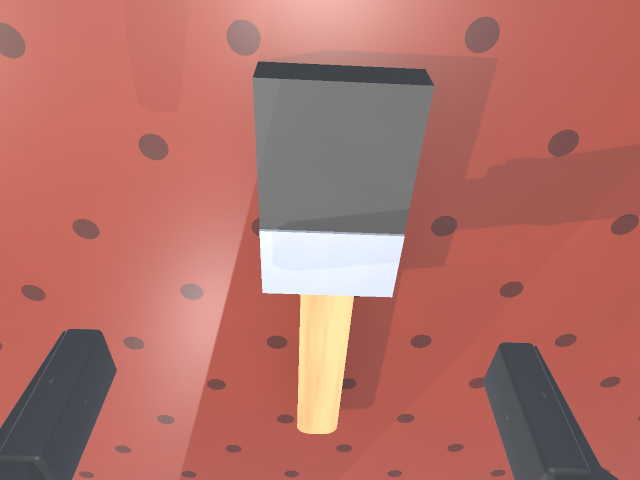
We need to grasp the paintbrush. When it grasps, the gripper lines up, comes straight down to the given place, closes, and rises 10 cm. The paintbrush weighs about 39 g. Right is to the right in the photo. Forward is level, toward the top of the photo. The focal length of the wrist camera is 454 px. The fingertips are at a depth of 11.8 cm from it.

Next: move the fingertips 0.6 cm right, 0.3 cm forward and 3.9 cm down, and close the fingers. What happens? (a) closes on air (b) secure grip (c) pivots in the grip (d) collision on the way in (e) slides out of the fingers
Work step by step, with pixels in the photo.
Open fingertips: (171, 246) and (477, 257)
Their height above the table: 0.7 cm
Way in: clear.
The fingers overlap it by 0.6 cm from their tips.
Width at the pads: 4.2 cm
Once gripped, the pads press on it head-on.
Weight: about 39 g
Center of mass: (327, 273), 1.0 cm horizontally from the middle of where it's gripped
The pads can hold that.
Answer: b
